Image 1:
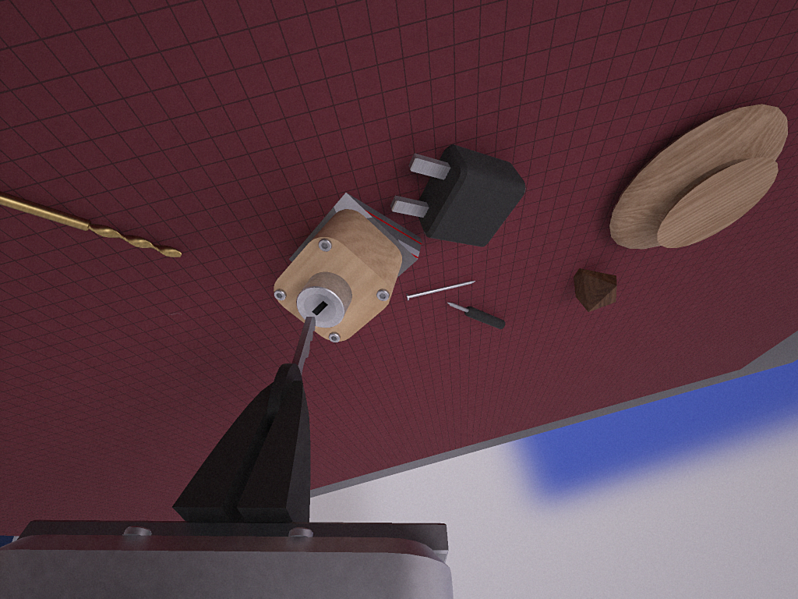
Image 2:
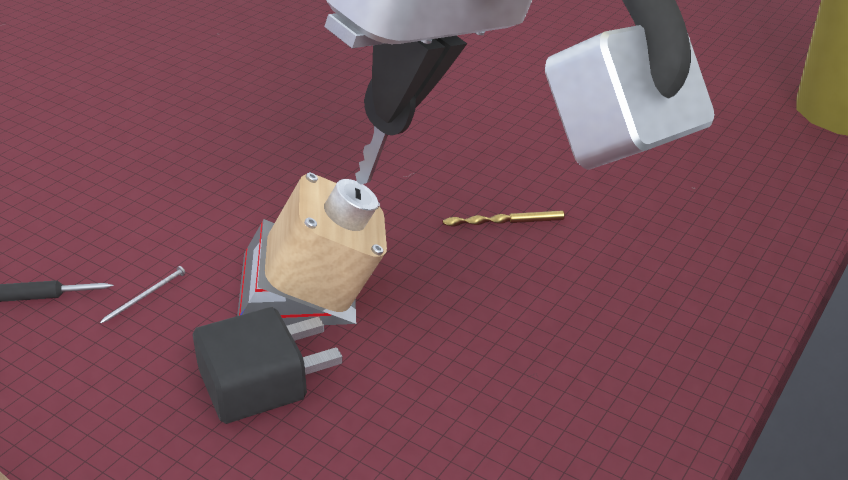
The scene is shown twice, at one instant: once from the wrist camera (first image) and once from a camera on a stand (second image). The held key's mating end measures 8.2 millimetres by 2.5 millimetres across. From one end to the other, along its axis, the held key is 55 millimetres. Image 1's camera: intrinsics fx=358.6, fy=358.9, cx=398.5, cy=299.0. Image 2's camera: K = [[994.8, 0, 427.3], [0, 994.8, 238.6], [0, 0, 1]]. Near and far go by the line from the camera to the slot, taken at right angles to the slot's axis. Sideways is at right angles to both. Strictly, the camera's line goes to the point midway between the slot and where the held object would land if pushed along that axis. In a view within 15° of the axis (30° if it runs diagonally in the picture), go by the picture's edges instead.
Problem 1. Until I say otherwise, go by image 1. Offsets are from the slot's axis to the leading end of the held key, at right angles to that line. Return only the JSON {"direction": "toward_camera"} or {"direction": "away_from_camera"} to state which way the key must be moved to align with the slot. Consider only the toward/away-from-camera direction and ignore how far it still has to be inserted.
{"direction": "toward_camera"}
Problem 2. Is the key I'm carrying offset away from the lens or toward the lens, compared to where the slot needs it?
It's offset away from the lens.
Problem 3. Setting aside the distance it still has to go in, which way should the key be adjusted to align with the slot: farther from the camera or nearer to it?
Nearer
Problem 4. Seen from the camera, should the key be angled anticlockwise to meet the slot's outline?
No
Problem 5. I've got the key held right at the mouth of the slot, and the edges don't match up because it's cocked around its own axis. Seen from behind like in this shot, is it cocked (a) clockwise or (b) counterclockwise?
b
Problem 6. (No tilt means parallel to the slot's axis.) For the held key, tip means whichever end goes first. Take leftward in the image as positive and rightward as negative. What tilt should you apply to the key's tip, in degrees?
-10°
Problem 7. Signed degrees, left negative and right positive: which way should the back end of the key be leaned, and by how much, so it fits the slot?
-10°
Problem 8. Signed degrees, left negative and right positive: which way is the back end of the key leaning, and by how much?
+10°
